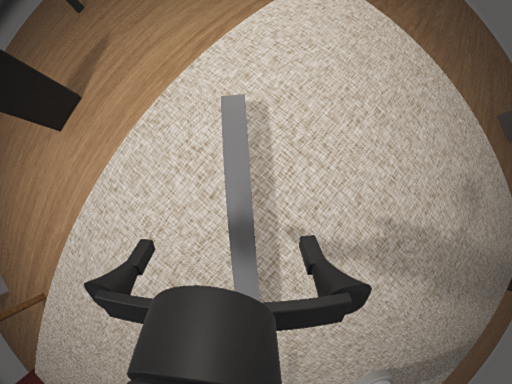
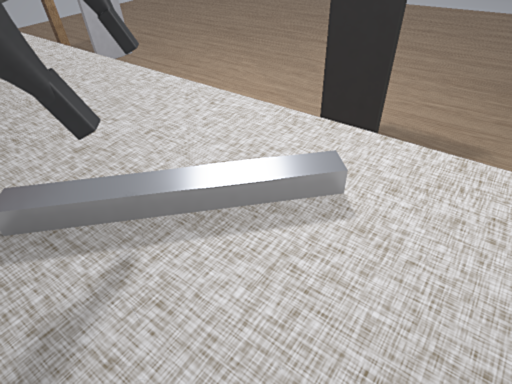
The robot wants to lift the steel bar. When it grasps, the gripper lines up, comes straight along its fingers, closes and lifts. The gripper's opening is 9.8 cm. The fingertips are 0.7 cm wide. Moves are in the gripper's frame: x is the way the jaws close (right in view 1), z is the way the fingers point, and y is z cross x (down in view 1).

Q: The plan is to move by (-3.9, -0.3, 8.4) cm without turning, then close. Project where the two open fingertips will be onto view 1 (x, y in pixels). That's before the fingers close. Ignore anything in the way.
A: (151, 192) and (242, 188)

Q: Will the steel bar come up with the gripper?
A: No.
